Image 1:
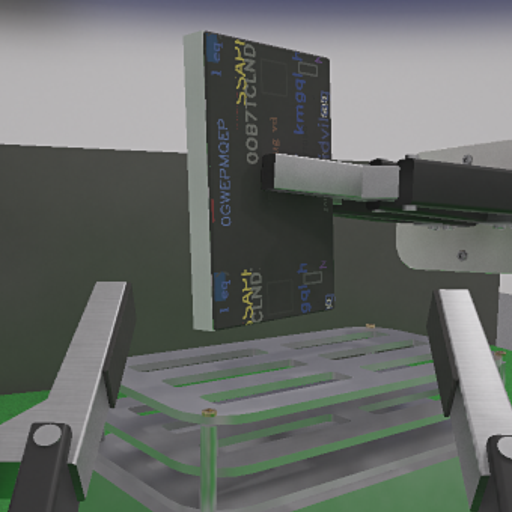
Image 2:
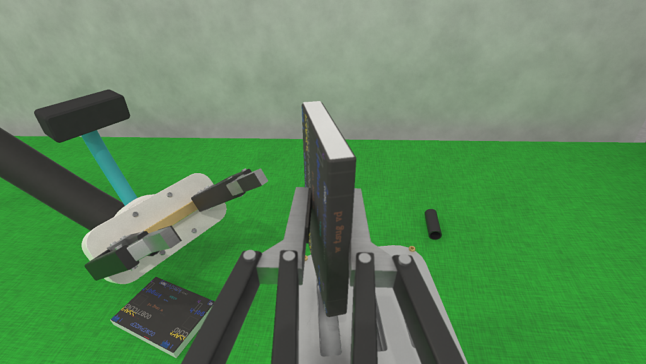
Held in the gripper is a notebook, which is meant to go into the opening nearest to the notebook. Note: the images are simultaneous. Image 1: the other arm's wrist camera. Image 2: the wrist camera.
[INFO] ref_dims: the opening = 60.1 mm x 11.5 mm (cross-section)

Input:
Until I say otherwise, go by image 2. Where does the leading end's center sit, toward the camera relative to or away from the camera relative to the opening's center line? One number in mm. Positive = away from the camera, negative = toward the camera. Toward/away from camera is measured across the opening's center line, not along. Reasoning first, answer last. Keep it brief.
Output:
Image 2: leading end at [324, 270], opening at [327, 305]
Image 1: leading end at [269, 318], opening at [280, 386]
Let g be the gap along the axis, d the offset away from image 2's camera, and s the offset to the right in image 2
s ≈ 0.1 mm
In image 2 it looks 18.2 mm out along the axis: 0.57 g + 0.82 d = 18.2
In image 1 it looks 22.2 mm out along the axis: 0.97 g - 0.17 d + 0.2 s = 22.2
Solving: g = 23.9 mm, d = 5.6 mm
So: 5.6
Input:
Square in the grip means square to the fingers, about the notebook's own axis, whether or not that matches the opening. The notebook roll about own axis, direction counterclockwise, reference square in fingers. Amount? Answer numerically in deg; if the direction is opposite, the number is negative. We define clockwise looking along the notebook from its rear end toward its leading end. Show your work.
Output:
Across its leading end, its midline runs from [316, 272] to [332, 269]
Square in the fingers, that would run from [316, 270] to [332, 270]
So it's rolled about 14° counterclockwise
So: 14
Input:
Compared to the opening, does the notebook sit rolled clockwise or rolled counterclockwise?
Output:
counterclockwise
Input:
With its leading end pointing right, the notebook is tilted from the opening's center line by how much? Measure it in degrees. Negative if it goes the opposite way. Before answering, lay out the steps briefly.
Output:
Leading end at [324, 270]
50 mm back along its center line: [324, 199]
If it were straight, that would be at [318, 200]
The difference has a component of 6.0 px right
At about 2.09 px/mm, that's 6.0 / 2.09 = 2.9 mm
Its rear end leans asin(2.9 / 50) = 3° that way, so its leading end points left
So: -3
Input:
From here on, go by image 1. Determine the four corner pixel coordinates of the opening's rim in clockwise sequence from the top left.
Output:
[196, 396], [333, 371], [355, 377], [217, 404]
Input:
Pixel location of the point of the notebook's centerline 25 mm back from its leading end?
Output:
[267, 242]
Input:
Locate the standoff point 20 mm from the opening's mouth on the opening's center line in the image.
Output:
[281, 328]
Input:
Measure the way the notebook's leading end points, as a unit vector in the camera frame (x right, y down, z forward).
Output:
[0.03, 1.00, 0.08]
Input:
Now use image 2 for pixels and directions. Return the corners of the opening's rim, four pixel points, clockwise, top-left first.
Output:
[315, 266], [332, 265], [342, 355], [320, 357]
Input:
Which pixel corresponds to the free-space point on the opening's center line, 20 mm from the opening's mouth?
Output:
[325, 283]
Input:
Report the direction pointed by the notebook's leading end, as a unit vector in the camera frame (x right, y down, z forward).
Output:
[0.00, 0.84, 0.55]
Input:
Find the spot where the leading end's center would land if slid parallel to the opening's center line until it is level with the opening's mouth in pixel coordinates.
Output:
[326, 297]
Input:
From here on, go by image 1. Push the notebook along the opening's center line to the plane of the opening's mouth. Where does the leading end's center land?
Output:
[267, 388]
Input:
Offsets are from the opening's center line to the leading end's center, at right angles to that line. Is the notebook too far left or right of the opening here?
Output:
left
